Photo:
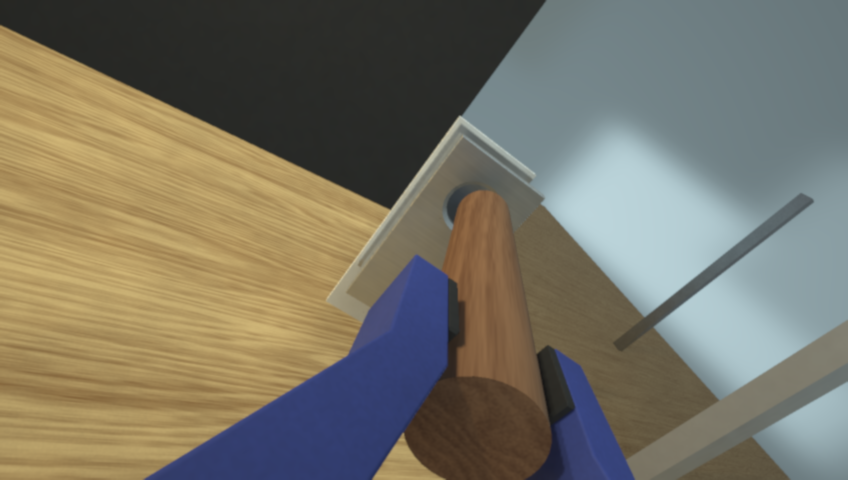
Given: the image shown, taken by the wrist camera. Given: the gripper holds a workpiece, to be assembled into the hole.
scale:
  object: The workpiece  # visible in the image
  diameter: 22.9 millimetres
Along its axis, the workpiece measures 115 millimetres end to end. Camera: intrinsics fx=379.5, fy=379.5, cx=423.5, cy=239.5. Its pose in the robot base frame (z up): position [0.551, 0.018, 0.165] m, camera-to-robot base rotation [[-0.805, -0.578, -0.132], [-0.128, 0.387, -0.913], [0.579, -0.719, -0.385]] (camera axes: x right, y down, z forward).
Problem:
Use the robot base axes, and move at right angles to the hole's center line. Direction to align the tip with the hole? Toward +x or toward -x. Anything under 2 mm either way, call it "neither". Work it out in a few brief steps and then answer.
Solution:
Move to the right ≈ -4.2 mm, along [-0.66, -0.06, 0.75]
Move away from the viewer ≈ 2.7 mm, along [-0.74, -0.06, -0.67]
x: -4.2 × -0.66 + 2.7 × -0.74 = 0.8 mm
=> neither
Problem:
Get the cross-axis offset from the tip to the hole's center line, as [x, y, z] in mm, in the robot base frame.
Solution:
[0.8, 0.1, -5.0]
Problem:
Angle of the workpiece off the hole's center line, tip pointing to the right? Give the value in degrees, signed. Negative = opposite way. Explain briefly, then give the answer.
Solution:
Tip at (482, 216)
50 mm back along its center line: (481, 263)
If it were straight, that would be at (495, 275)
The difference has a component of 12.0 px to the left
At about 3.22 px/mm, that's 12.0 / 3.22 = 3.7 mm
Its back end leans asin(3.7 / 50) = 4° that way, so its tip points to the right
=> 4
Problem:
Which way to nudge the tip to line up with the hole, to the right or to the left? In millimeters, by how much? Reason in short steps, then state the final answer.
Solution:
Tip at (482, 216), hole at (472, 210)
Gap along the axis ≈ 15.9 mm
Pushed straight in, it lands at (480, 203)
Its miss has a component of 9.0 px to the right
Scale that way ≈ 2.13 px/mm
Offset = 9.0 / 2.13 = 4.2 mm
=> 4.2 mm left
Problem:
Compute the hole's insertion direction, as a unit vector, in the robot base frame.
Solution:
[0.08, -1.00, 0.00]
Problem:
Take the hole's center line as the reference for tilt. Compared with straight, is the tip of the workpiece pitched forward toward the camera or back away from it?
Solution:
The tip is pitched back away from the camera.
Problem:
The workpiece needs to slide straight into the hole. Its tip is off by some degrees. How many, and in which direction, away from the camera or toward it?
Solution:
6 degrees, away from the camera.
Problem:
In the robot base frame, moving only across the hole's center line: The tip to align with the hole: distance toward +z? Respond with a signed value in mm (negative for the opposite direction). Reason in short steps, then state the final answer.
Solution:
Move to the right ≈ -4.2 mm, along [-0.66, -0.06, 0.75]
Move away from the viewer ≈ 2.7 mm, along [-0.74, -0.06, -0.67]
z: -4.2 × 0.75 + 2.7 × -0.67 = -5.0 mm
=> -5.0
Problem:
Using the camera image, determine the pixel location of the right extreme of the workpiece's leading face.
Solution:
(509, 211)
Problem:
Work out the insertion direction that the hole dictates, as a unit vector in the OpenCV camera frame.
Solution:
[0.06, -0.43, 0.90]
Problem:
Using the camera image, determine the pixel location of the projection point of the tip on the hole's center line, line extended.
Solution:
(474, 223)
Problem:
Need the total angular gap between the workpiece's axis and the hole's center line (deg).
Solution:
7
